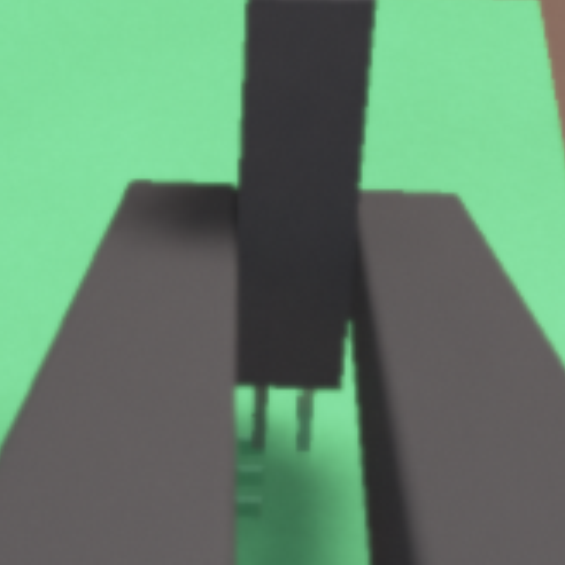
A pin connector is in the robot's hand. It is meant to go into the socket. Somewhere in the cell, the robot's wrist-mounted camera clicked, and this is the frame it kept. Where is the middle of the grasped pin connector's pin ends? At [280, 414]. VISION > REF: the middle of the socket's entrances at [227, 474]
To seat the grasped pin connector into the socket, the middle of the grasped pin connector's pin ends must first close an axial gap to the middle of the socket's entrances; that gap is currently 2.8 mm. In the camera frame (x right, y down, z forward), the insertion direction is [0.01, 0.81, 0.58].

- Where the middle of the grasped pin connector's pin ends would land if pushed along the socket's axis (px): [278, 449]
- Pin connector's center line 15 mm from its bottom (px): [294, 210]

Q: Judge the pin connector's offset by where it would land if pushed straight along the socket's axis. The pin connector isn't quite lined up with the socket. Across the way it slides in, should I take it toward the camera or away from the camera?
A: toward

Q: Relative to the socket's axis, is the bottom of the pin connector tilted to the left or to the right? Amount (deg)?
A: 0°

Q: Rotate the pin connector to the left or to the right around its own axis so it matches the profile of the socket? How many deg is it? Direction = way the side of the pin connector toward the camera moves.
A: 1° left
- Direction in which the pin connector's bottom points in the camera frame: [0.01, 0.80, 0.60]

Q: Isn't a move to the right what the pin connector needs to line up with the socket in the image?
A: No

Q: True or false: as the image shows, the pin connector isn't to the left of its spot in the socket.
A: True
